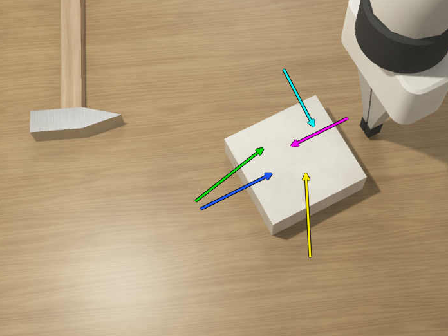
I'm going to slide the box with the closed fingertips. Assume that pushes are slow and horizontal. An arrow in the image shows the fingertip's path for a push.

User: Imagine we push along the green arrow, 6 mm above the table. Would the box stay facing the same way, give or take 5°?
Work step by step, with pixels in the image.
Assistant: The push goes from (196, 200) to (262, 148).
In the image, it goes mostly right.
The center of mass is at (294, 164). Projected to the push's height, it's at (293, 168).
The push's line passes above the center of mass.
Pushing right, above the center of mass, turns it clockwise.
Answer: No
